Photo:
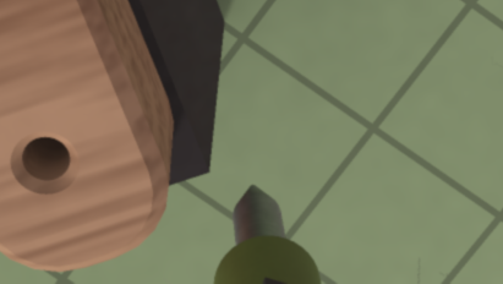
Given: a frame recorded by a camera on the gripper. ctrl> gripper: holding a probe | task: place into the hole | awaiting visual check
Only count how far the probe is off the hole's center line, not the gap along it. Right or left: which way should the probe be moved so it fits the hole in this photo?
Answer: left

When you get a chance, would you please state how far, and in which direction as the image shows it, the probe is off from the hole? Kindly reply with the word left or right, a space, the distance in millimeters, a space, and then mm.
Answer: right 24.6 mm

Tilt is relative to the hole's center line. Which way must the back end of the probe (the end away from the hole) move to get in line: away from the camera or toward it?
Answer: Away from the camera
